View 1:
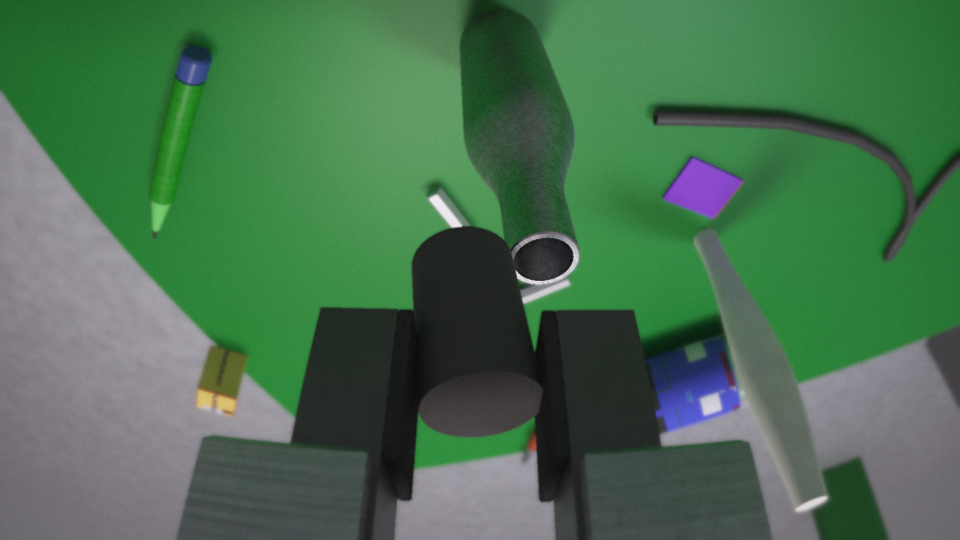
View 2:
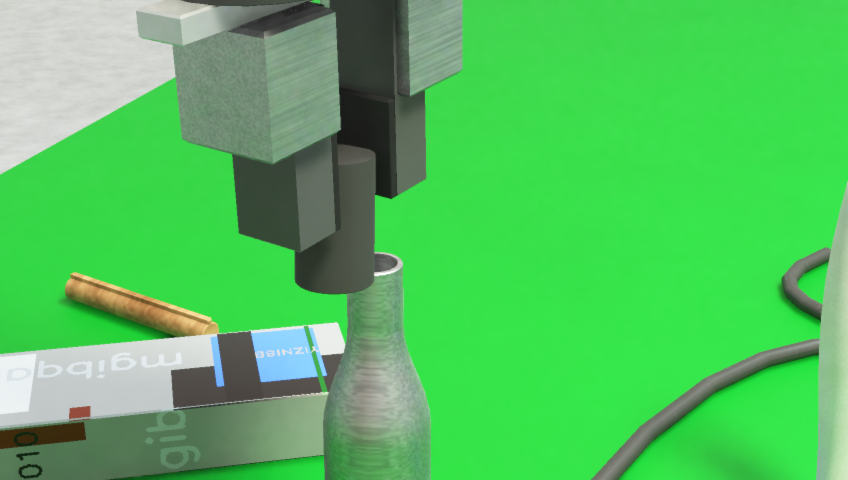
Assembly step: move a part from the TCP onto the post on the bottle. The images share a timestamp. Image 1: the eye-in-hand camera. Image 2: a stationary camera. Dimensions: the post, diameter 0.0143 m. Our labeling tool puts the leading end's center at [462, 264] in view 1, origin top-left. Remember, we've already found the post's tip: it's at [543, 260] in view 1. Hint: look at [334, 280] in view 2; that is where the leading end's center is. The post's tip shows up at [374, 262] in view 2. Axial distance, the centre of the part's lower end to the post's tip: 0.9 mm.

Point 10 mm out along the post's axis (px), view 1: [550, 299]
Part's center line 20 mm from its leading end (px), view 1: [473, 348]
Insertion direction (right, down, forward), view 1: [-0.04, -0.70, 0.71]
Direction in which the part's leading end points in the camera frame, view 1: [-0.11, -0.68, 0.72]
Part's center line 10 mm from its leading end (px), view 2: [334, 241]
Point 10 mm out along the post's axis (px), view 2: [373, 225]
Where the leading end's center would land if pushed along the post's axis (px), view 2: [334, 283]
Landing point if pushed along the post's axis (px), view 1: [462, 261]

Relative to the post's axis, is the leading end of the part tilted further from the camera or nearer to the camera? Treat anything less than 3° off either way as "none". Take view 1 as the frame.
none

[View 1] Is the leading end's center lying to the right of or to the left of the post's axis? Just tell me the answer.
Left

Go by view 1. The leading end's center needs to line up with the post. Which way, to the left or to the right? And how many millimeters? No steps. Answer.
Right, 15.5 mm

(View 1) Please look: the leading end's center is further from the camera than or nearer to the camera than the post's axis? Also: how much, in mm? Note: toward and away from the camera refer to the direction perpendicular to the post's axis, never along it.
Nearer, 2.2 mm

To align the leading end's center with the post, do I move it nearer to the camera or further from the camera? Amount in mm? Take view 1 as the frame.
Further, 2.2 mm
